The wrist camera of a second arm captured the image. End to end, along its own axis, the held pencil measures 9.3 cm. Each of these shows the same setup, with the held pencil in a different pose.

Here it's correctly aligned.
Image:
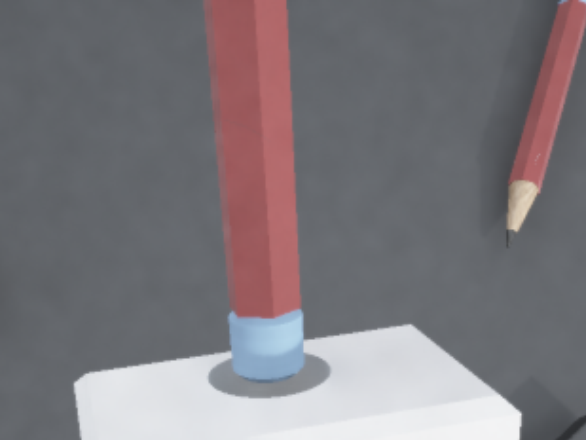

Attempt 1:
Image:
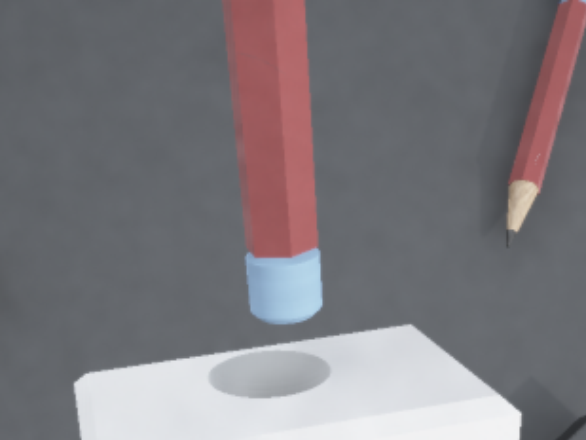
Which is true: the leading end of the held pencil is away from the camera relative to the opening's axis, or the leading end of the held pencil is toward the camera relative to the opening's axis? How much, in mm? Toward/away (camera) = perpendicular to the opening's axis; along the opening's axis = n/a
away, 3.4 mm
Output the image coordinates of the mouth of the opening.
(269, 372)
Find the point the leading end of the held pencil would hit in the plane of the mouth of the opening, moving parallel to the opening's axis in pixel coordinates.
(289, 362)
